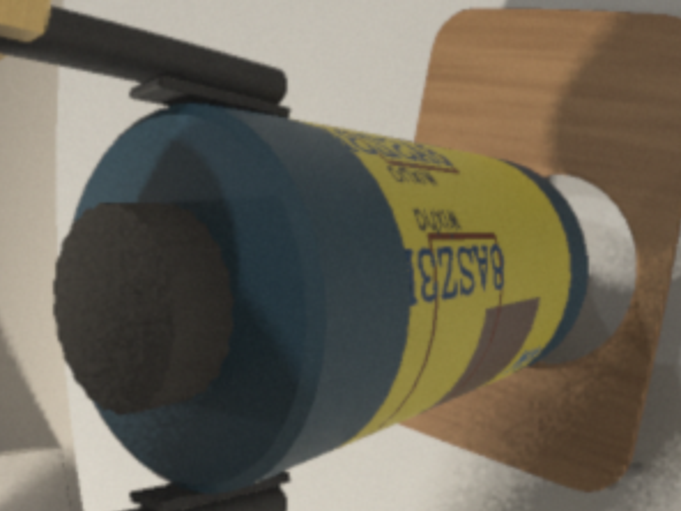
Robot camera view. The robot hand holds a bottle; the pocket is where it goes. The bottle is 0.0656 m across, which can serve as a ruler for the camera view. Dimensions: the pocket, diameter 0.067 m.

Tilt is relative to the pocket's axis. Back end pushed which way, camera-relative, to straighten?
Away from the camera.
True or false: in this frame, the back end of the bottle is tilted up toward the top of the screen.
False
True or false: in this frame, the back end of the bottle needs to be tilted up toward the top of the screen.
True
